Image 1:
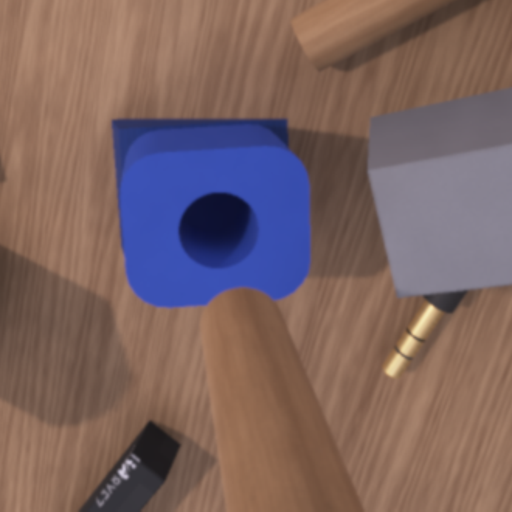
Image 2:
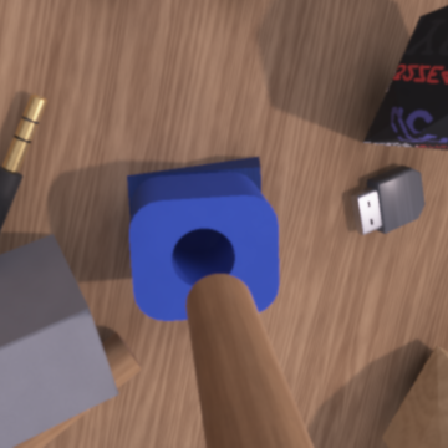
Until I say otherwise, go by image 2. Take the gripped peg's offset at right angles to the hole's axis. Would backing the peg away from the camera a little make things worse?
No

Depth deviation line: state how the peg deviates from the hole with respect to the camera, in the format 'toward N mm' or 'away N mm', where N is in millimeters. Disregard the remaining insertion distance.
toward 5.9 mm

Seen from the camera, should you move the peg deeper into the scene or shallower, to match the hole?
Deeper
